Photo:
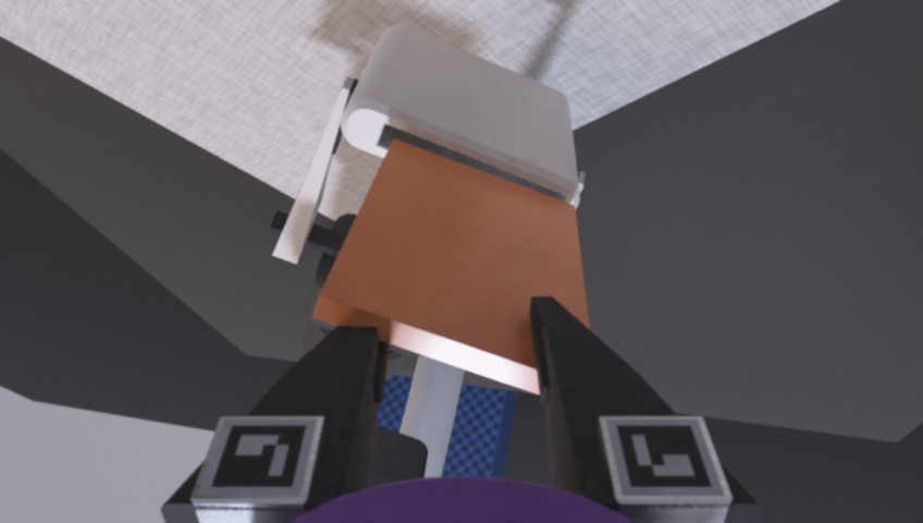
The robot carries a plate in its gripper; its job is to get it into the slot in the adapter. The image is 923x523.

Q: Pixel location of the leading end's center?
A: [481, 180]
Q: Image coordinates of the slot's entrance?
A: [473, 171]
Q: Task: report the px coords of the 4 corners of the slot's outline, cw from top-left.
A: [384, 124], [567, 197], [556, 215], [377, 144]
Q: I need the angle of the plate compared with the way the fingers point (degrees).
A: 7°
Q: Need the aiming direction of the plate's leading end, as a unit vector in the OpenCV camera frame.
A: [0.08, -0.50, 0.86]
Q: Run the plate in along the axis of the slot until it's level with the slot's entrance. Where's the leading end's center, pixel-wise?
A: [482, 176]
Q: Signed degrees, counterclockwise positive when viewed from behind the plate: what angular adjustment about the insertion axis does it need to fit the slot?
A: -3
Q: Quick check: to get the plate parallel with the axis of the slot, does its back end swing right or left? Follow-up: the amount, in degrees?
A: Right, 1°
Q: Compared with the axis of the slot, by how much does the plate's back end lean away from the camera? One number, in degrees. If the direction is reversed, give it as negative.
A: -6
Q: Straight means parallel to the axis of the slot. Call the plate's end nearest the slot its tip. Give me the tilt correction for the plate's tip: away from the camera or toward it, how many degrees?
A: Toward the camera, 6°
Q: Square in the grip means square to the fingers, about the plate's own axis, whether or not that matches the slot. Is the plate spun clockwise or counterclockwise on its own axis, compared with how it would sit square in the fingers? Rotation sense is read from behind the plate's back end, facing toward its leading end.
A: Clockwise
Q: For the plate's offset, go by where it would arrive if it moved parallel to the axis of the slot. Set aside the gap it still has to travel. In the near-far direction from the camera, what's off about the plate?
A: It's too far from the camera.
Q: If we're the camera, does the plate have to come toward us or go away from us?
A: toward us
